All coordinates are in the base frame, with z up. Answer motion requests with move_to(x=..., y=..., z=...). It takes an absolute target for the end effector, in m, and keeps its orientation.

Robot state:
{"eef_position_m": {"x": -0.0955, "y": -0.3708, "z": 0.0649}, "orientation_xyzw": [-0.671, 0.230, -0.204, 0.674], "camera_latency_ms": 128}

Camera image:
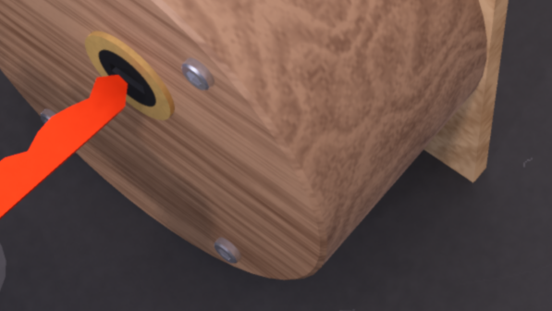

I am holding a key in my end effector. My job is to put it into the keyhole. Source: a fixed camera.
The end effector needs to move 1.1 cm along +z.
move_to(x=-0.0955, y=-0.3708, z=0.0759)

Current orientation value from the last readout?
[-0.671, 0.230, -0.204, 0.674]
